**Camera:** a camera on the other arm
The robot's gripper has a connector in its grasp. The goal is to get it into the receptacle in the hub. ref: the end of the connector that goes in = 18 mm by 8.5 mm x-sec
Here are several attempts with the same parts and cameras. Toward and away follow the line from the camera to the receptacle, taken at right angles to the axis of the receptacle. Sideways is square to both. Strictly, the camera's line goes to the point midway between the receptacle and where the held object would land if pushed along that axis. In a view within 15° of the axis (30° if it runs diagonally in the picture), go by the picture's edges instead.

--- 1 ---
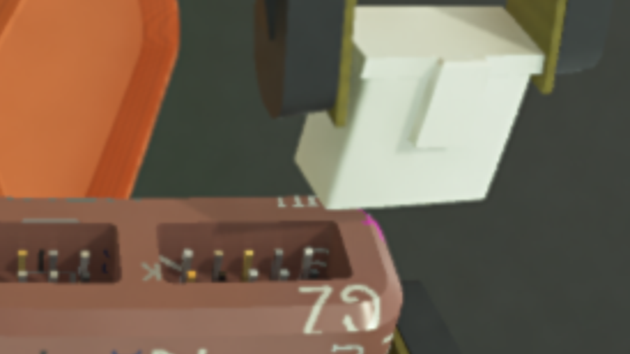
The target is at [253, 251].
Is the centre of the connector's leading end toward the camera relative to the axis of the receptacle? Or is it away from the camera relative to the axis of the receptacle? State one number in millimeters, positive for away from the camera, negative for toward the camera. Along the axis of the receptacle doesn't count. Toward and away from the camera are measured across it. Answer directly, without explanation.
+6.8

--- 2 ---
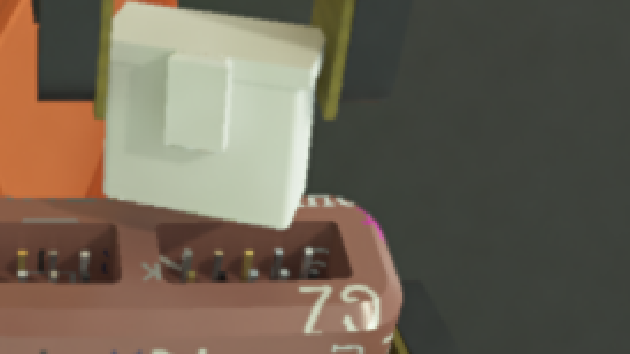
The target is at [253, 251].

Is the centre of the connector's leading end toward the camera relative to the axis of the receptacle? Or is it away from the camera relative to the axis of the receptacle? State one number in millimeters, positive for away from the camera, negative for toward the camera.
+2.1
